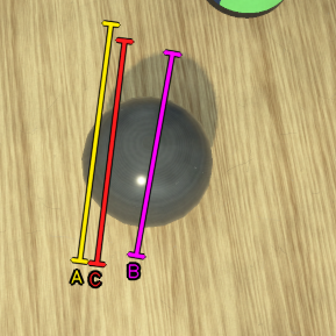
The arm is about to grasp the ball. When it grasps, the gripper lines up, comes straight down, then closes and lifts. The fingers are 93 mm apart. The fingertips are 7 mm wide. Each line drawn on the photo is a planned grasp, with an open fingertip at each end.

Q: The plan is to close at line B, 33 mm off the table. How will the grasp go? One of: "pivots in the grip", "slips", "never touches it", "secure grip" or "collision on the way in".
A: secure grip
